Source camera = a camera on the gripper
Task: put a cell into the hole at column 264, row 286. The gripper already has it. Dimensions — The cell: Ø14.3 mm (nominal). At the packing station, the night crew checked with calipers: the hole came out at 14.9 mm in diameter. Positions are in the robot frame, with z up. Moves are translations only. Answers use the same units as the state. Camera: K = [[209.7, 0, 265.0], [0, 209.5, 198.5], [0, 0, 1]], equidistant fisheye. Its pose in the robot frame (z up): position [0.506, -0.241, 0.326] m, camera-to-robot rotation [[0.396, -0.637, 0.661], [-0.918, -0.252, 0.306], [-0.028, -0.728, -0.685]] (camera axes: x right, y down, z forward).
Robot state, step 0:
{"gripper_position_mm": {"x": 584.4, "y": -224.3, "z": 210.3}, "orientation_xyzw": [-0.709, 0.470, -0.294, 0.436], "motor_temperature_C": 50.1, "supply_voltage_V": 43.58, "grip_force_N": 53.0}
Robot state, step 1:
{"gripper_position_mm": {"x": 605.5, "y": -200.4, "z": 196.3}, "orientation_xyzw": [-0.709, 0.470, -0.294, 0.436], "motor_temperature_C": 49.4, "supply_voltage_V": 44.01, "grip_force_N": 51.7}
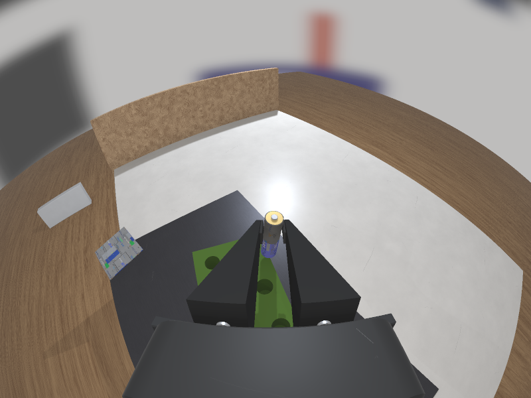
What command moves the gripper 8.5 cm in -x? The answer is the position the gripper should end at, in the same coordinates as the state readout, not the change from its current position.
{"x": 520.5, "y": -200.4, "z": 196.3}

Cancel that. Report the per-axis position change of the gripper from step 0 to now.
{"x": 21.1, "y": 23.9, "z": -14.0}
